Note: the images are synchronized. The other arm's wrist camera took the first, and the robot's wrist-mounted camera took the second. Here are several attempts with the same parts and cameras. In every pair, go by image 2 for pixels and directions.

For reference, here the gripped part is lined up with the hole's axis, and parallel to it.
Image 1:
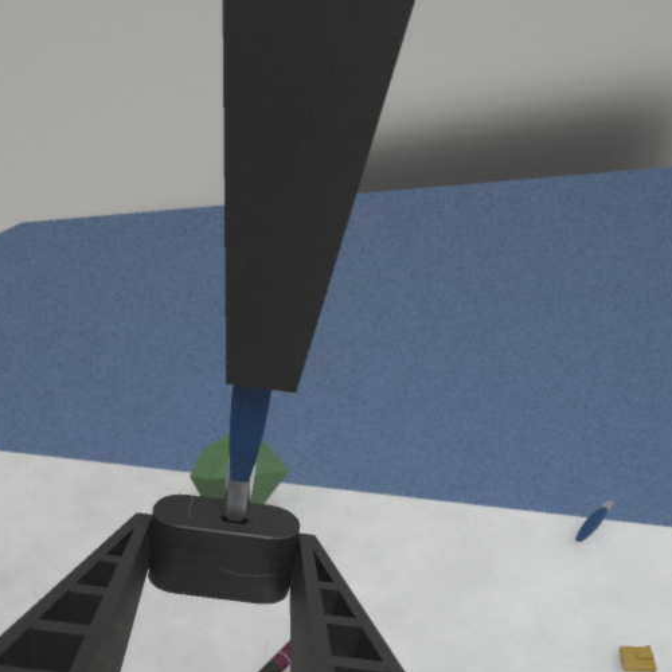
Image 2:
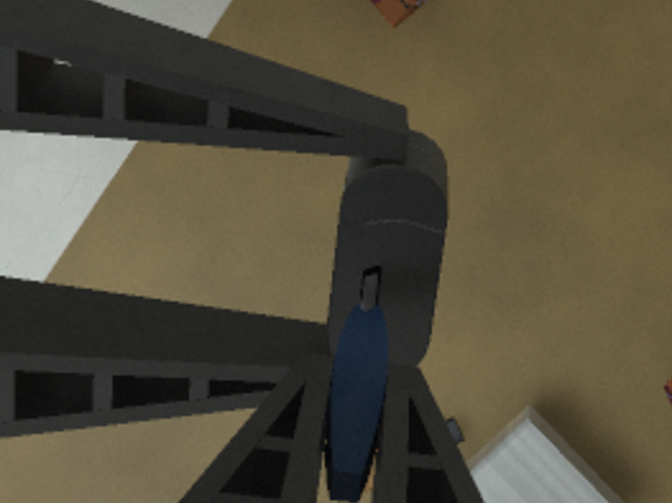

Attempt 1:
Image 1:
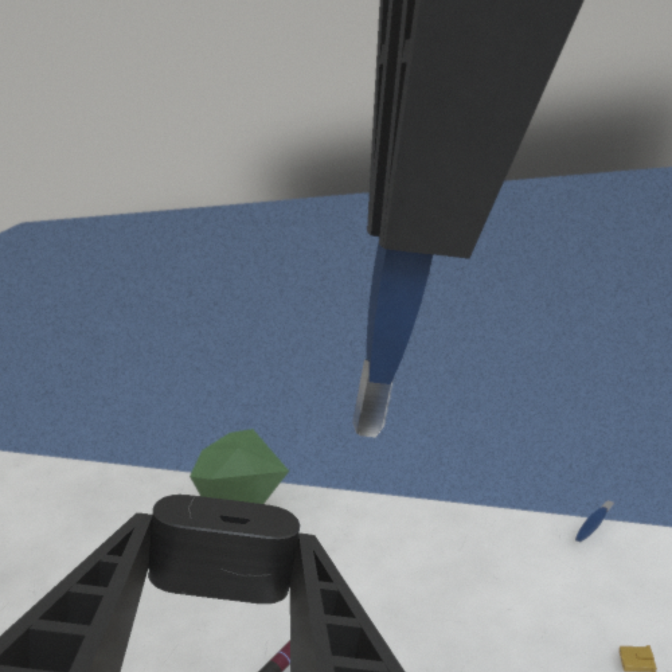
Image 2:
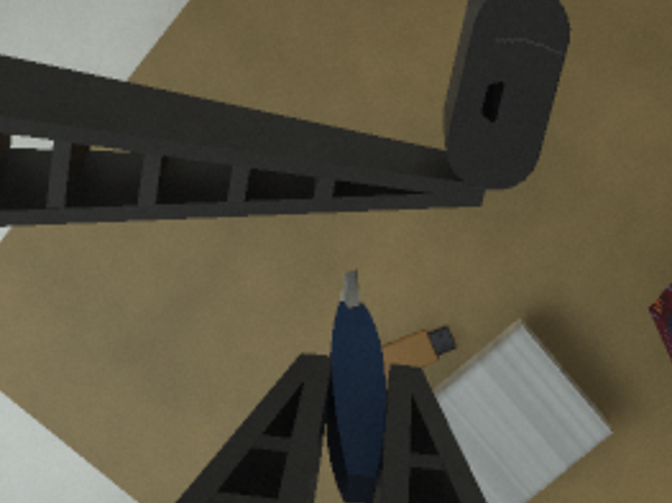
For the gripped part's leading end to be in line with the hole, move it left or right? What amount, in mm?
right, 20.7 mm

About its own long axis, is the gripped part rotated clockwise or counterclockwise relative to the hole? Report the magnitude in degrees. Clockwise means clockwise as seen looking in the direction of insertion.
counterclockwise, 5°

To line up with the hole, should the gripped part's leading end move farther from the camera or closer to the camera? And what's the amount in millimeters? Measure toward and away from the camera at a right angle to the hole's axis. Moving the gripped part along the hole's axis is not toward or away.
closer, 14.7 mm

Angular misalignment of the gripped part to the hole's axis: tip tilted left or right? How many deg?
left, 3°

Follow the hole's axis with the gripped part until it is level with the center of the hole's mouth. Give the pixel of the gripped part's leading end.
[354, 205]

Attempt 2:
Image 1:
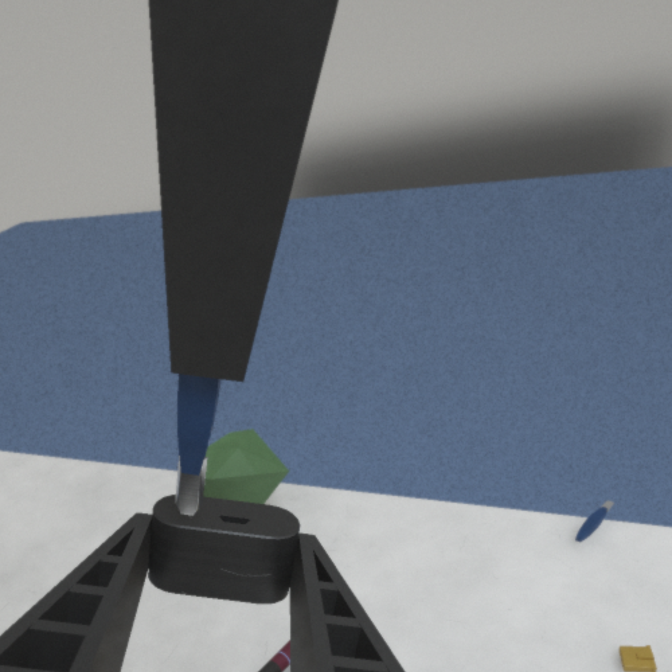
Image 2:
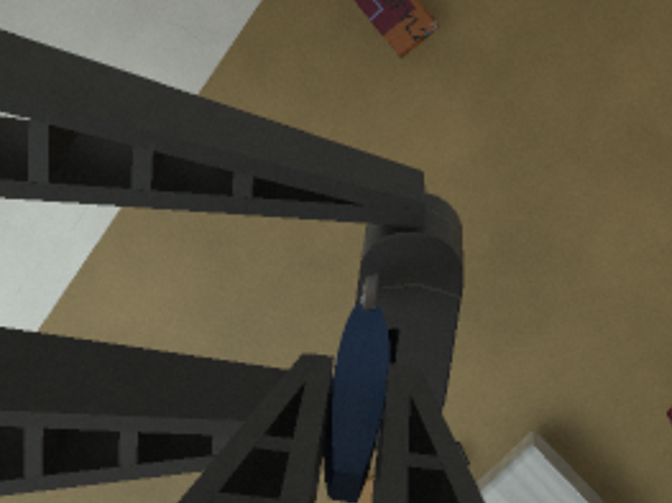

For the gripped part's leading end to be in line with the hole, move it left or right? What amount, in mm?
right, 3.2 mm

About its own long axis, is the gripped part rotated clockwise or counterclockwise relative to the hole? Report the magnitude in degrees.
clockwise, 3°

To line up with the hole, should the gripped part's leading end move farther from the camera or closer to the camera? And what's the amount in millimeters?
farther, 9.4 mm

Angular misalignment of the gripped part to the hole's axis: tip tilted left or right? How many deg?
0°

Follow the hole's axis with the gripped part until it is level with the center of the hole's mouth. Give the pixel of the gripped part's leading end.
[371, 280]

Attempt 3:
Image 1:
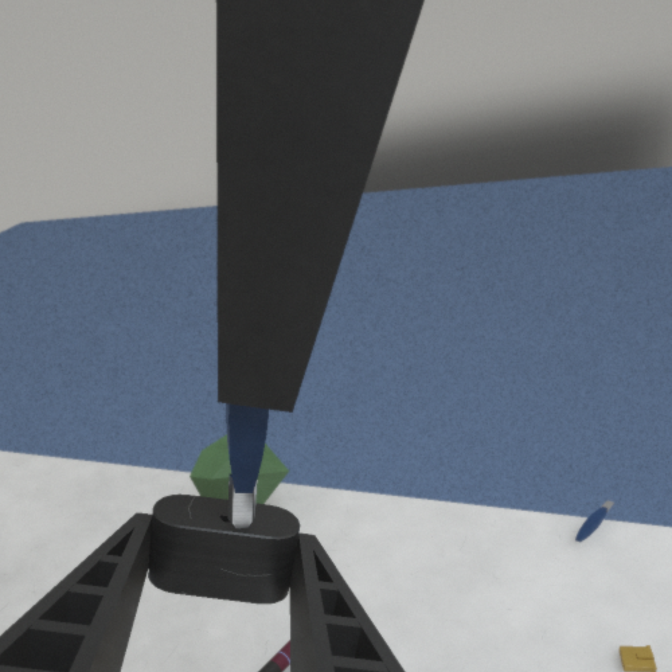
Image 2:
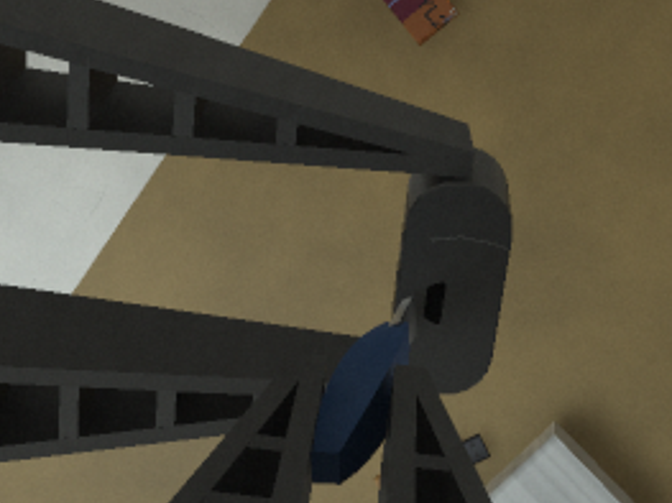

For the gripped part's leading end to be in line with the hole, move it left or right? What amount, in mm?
right, 3.0 mm

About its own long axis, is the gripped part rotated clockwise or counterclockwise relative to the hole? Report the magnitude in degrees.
counterclockwise, 10°

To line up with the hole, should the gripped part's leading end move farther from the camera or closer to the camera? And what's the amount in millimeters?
closer, 1.2 mm

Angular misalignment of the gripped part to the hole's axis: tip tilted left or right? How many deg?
right, 9°

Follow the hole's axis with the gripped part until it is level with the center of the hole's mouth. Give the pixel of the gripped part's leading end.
[410, 310]
